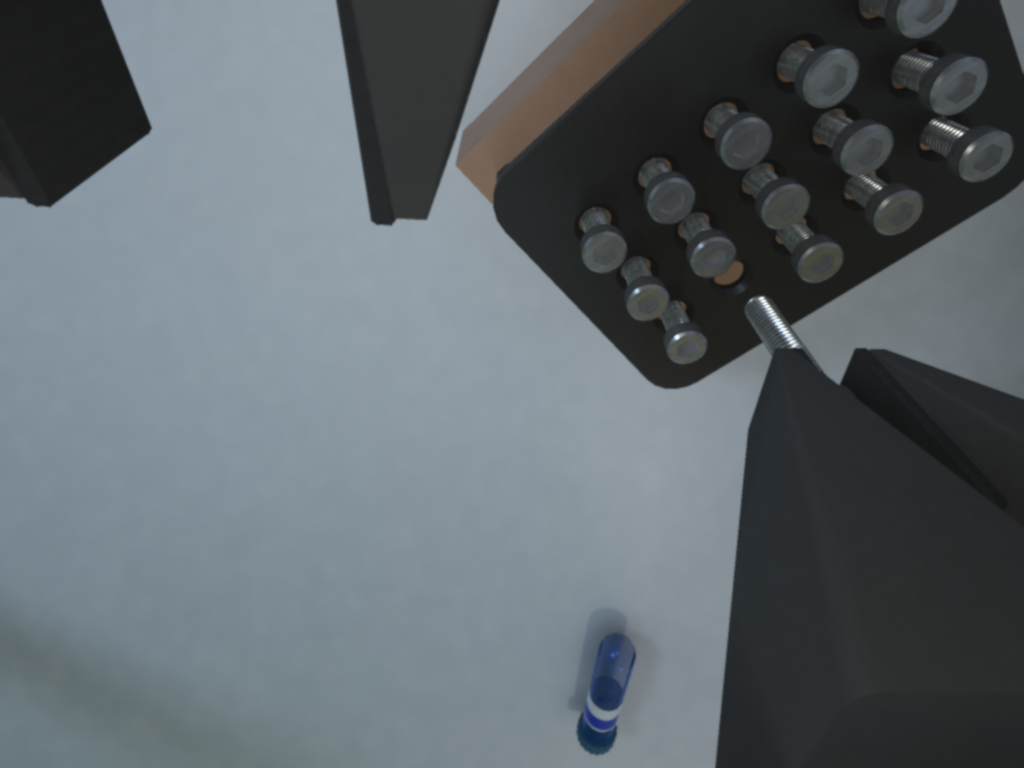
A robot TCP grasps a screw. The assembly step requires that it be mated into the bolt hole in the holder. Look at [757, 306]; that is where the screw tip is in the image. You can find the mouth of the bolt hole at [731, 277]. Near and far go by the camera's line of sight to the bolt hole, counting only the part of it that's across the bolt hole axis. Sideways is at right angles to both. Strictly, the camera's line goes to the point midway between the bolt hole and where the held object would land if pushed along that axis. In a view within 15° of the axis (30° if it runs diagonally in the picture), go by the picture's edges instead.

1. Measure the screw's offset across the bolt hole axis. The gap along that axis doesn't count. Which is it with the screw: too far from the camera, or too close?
Too close to the camera, 1 mm.
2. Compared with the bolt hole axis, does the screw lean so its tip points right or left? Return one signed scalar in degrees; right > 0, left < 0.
-1
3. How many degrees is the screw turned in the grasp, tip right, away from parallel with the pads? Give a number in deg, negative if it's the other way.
-1
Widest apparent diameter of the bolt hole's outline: 34 px
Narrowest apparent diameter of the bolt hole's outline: 26 px
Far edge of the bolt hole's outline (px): [738, 288]
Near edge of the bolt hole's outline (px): [724, 266]
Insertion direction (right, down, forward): [0.00, -0.62, 0.78]
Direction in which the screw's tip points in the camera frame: [-0.02, -0.62, 0.78]
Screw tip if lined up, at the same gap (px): [755, 315]
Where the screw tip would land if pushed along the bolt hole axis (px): [734, 269]
